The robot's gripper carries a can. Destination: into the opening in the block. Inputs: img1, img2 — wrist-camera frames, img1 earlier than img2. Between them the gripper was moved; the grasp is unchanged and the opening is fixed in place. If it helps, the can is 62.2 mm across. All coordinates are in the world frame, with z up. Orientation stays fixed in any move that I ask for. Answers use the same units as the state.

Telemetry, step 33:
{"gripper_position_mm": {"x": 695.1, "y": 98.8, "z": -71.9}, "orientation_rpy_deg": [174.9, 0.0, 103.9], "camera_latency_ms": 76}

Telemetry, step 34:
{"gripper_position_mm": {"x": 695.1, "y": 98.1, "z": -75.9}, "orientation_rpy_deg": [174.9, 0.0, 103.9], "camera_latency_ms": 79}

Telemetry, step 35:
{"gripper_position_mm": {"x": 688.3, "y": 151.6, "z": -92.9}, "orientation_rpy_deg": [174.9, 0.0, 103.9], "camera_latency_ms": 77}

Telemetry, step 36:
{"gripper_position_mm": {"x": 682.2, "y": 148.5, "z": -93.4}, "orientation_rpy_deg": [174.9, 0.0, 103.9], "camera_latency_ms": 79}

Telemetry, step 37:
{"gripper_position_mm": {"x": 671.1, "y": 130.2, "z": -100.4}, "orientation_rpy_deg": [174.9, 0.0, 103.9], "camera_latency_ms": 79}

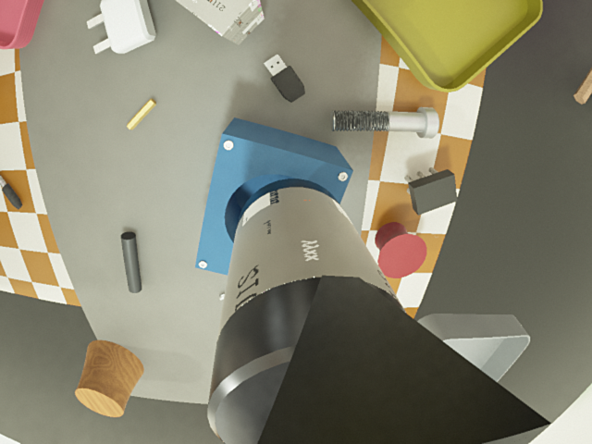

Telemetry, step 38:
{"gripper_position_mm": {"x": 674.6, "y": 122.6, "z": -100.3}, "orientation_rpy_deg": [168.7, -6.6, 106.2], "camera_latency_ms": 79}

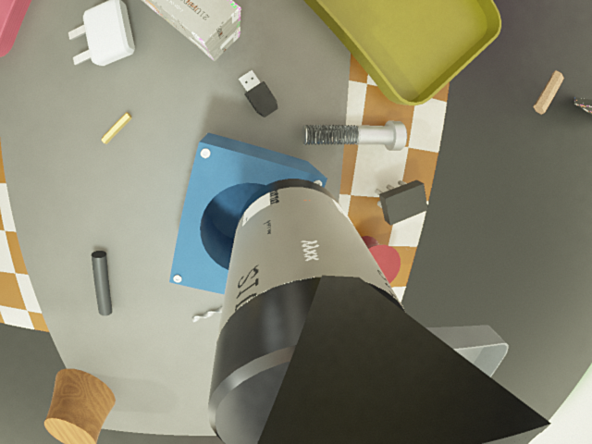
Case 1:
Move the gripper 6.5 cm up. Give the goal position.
{"x": 674.6, "y": 122.6, "z": -35.3}
